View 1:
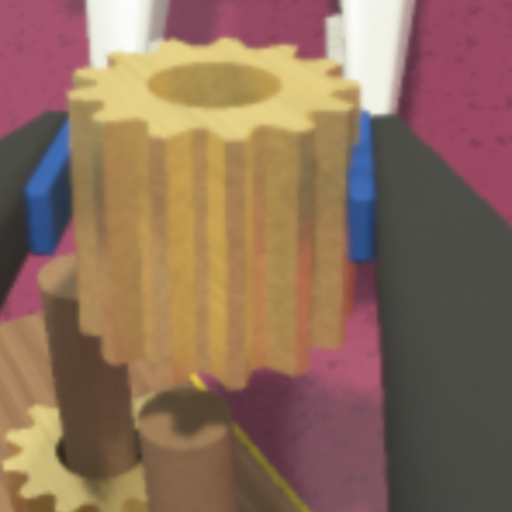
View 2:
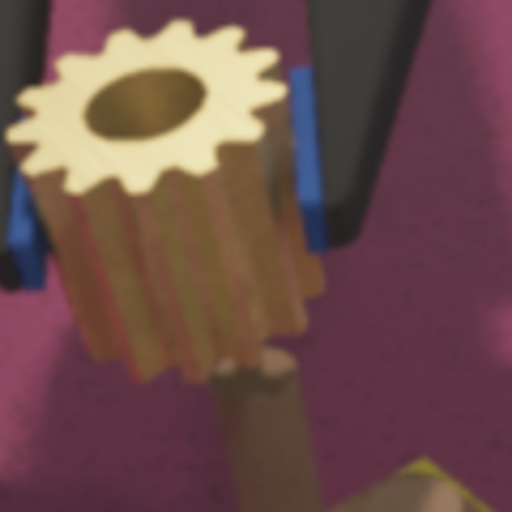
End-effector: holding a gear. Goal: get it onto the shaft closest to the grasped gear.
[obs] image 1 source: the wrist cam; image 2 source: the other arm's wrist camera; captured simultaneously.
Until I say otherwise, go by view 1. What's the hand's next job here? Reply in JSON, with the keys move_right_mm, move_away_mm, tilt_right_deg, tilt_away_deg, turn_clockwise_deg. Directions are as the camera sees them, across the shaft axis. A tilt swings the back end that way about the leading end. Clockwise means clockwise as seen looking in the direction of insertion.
{"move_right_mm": -3.9, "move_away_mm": -1.1, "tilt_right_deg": -2, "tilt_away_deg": -5, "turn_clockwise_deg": 0}
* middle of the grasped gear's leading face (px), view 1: [216, 313]
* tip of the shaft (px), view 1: [184, 417]
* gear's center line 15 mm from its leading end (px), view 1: [214, 174]
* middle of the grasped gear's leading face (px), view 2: [199, 296]
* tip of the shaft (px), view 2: [253, 374]
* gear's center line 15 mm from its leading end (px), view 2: [166, 180]
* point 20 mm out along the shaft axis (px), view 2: [221, 220]
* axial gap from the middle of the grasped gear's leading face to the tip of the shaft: 12.3 mm
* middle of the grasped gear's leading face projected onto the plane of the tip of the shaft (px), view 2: [220, 388]
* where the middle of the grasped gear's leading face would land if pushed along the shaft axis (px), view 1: [222, 408]

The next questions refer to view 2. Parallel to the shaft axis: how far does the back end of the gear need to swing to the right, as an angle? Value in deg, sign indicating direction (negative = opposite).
2

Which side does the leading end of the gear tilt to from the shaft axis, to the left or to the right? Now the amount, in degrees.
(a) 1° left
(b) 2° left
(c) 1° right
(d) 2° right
d
